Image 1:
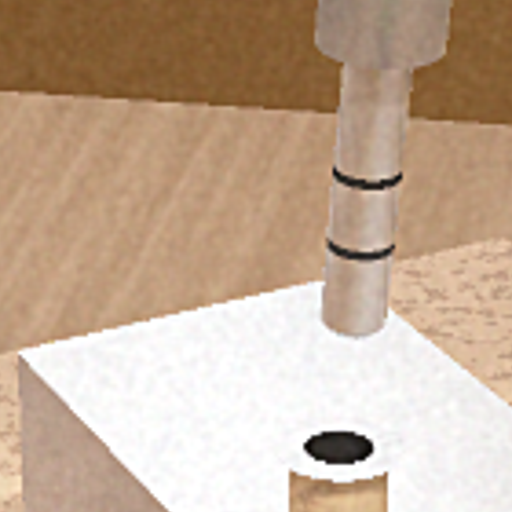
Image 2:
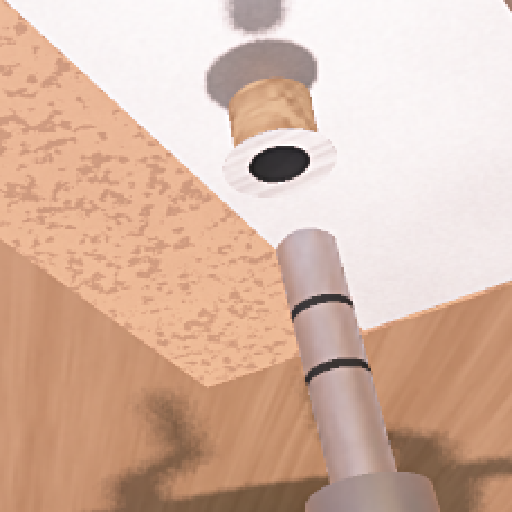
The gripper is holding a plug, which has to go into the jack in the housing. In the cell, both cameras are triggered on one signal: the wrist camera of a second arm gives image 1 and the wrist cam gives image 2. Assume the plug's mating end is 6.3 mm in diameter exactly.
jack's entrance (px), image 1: [339, 447]
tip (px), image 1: [352, 328]
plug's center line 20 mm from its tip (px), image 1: [370, 141]
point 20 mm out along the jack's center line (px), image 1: [343, 266]
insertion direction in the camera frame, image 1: [0.08, 0.88, 0.47]
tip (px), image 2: [303, 239]
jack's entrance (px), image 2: [279, 164]
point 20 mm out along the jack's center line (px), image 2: [303, 313]
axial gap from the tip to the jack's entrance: 12.2 mm
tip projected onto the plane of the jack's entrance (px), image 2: [288, 150]
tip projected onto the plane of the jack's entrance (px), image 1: [349, 436]

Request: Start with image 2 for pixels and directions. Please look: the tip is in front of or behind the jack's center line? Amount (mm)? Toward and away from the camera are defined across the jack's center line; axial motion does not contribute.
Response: 2.2 mm in front

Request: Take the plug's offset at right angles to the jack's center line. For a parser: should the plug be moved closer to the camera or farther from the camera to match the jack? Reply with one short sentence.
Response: It should be moved farther from the camera.

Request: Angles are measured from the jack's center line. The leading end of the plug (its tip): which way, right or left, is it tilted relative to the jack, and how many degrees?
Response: Left, 4°

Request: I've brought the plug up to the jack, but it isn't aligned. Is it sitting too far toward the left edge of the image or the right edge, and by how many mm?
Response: The right edge, 1.3 mm

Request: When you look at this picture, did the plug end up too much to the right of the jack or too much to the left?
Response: right
